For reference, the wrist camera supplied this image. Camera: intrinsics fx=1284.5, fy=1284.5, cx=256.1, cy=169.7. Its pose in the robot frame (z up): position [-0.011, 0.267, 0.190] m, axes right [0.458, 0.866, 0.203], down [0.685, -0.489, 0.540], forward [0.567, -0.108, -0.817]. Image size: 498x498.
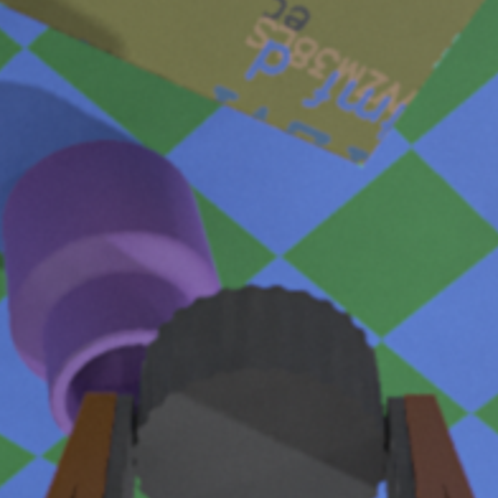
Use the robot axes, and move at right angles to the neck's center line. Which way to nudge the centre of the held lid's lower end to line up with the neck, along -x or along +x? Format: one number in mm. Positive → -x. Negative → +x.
-12.4
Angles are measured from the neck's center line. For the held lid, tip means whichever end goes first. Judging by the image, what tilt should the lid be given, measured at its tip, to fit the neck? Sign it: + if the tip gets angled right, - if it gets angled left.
-12°
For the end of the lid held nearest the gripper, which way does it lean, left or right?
left
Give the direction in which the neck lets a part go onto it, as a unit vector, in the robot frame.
[0.00, 0.00, -1.00]
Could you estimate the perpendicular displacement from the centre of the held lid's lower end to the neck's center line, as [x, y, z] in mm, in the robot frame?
[12.4, -23.4, 0.0]
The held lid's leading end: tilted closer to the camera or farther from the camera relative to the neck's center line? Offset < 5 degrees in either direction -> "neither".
neither
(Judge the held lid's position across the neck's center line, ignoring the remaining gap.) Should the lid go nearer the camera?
No
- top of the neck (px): (132, 395)
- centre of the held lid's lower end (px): (260, 377)
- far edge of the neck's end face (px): (147, 449)
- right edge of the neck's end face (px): (208, 376)
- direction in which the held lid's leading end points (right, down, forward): [0.00, -0.55, 0.84]
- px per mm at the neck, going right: 6.7
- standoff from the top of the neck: 23.3 mm
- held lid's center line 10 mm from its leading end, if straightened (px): (277, 431)
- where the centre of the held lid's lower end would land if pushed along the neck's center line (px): (227, 268)
